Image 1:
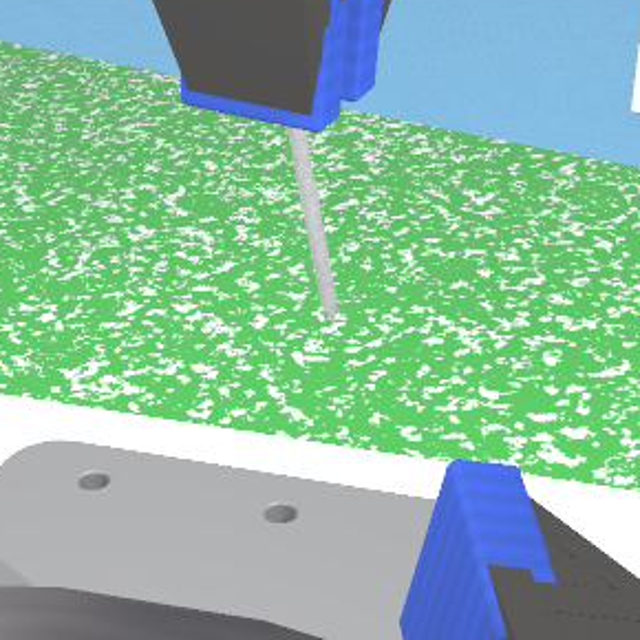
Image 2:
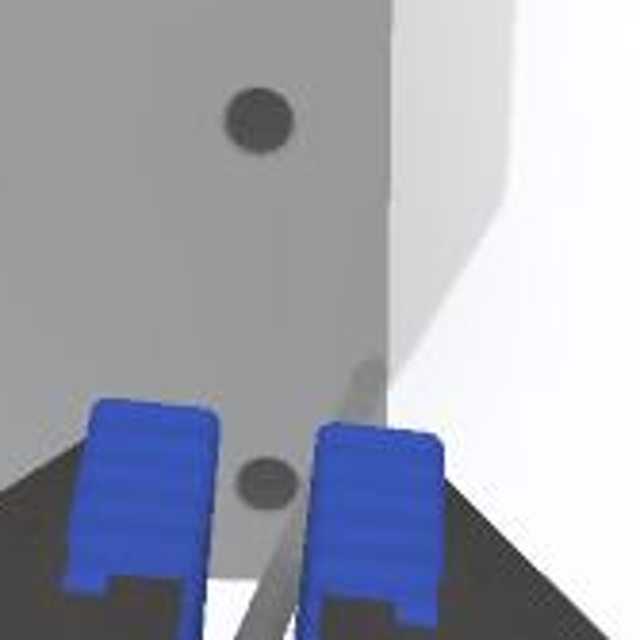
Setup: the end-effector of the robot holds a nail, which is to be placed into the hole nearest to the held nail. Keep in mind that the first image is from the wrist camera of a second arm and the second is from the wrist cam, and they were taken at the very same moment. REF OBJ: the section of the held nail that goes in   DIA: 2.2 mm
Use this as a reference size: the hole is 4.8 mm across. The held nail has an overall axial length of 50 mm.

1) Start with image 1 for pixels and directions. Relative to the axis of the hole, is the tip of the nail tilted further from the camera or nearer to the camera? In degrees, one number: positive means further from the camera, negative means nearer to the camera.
+5

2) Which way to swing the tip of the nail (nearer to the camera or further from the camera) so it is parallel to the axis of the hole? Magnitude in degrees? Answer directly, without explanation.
Nearer, 5°

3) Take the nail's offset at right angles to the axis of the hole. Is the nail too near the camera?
No

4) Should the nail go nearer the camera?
Yes

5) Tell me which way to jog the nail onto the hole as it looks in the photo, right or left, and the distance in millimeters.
Left, 8 millimeters

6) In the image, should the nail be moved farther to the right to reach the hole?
No
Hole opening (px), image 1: x=280, y=512
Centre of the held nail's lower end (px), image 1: x=333, y=323
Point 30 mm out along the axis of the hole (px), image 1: x=273, y=323
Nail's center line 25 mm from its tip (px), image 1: x=300, y=152
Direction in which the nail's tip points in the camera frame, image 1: [0.22, 0.73, 0.65]
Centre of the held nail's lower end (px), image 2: x=378, y=358
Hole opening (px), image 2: x=259, y=122
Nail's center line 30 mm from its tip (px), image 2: x=294, y=556
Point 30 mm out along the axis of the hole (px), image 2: x=233, y=303
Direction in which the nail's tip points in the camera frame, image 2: [0.11, -0.45, 0.89]
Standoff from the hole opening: 26 mm
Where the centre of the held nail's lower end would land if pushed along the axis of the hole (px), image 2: x=381, y=194
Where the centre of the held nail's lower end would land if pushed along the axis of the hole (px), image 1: x=334, y=485

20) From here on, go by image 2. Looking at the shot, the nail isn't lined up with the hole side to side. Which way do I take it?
Left

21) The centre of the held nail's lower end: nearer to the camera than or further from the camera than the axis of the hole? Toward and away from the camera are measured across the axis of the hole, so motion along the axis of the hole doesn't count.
Further

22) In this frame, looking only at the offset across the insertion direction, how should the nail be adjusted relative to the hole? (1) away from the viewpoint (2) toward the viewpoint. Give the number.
2
